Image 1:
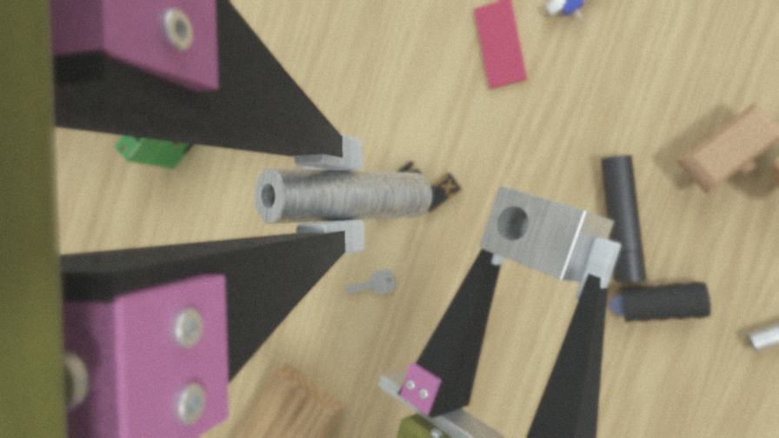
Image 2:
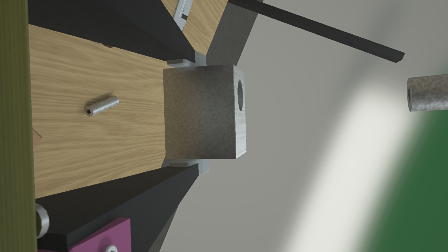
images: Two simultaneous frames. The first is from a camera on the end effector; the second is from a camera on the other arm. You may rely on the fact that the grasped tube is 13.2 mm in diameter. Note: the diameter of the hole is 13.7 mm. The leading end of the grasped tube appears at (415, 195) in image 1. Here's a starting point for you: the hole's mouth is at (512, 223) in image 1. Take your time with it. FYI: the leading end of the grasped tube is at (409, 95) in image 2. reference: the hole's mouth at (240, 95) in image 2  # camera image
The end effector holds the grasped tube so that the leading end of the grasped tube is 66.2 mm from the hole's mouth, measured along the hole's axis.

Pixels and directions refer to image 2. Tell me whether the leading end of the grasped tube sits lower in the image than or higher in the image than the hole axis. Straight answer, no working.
Lower

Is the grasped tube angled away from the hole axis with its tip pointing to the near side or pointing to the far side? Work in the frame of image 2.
Far side

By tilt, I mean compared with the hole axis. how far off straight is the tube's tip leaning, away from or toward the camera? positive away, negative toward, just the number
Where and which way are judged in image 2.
+10°

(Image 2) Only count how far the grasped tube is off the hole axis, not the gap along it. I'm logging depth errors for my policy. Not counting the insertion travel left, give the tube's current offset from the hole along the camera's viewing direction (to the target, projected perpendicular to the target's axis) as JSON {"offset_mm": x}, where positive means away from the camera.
{"offset_mm": 0.8}

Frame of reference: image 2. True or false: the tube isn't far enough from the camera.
False
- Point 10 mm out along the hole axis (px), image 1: (499, 220)
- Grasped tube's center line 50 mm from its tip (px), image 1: (270, 196)
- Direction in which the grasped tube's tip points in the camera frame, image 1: [0.72, -0.04, 0.70]
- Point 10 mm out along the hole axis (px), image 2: (263, 94)
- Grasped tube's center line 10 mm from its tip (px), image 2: (440, 92)
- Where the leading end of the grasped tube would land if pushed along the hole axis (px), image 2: (241, 102)
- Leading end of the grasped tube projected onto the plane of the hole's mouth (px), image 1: (519, 222)

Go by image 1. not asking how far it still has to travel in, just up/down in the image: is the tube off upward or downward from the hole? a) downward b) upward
b

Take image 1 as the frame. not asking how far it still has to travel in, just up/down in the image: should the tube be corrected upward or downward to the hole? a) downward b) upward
a
